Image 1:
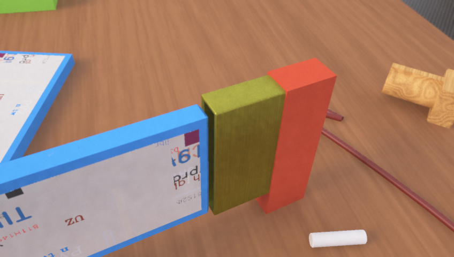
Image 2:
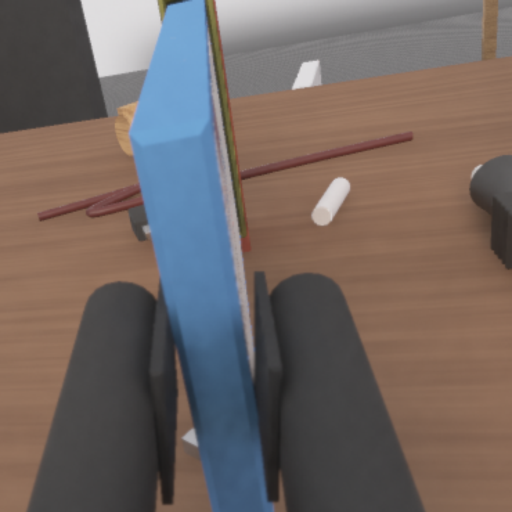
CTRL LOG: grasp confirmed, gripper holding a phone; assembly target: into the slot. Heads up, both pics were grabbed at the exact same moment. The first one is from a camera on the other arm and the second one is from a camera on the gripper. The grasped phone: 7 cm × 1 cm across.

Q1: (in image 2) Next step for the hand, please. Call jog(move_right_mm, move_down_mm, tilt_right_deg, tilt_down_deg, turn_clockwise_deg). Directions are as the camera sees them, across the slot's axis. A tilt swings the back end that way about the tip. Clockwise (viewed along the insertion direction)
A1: jog(-0.3, -0.1, 0, 0, 0)
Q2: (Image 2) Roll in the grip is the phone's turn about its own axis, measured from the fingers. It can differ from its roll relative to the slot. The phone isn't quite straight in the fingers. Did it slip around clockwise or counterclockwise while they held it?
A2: It slipped around counterclockwise, 7 degrees.
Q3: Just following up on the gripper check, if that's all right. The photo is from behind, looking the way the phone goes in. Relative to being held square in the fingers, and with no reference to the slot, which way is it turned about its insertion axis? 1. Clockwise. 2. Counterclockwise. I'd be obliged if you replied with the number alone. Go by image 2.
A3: 2
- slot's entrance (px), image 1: (208, 161)
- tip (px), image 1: (205, 163)
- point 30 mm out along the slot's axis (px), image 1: (150, 182)
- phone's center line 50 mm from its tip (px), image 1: (105, 199)
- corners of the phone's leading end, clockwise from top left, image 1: (201, 107), (208, 117), (208, 208), (203, 198)
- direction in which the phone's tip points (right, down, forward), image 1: [0.89, -0.30, 0.35]
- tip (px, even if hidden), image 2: (206, 128)
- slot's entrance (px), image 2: (205, 126)
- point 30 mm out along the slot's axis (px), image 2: (206, 155)
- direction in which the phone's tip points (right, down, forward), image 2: [0.04, -0.55, 0.84]
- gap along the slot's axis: 1.8 mm
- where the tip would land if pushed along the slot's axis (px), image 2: (206, 127)
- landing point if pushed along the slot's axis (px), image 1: (208, 162)
